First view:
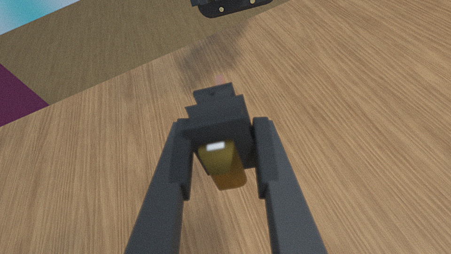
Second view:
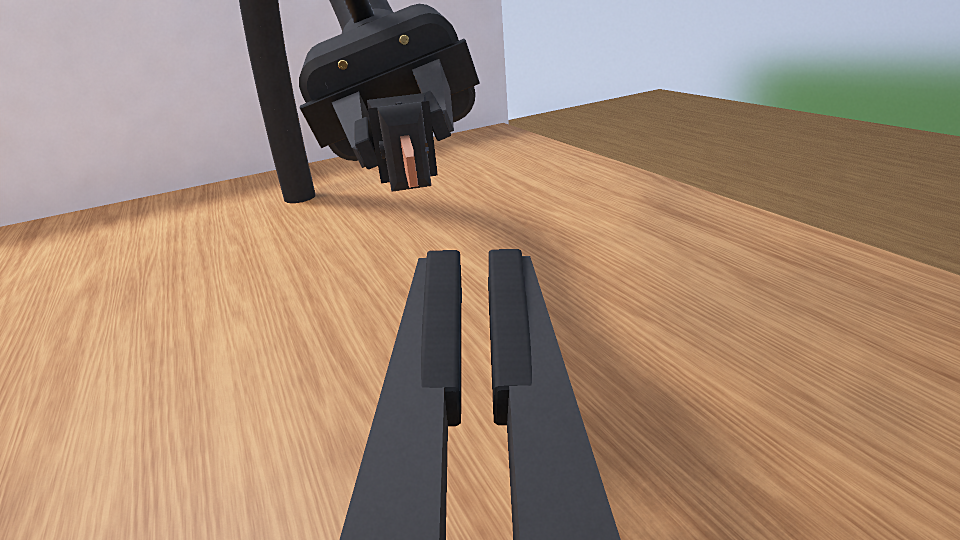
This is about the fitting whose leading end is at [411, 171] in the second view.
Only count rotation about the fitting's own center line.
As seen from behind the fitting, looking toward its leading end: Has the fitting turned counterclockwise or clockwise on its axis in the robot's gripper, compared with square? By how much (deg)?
14.9 degrees counterclockwise

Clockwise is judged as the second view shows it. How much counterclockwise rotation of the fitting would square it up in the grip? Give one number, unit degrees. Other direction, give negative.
14.9
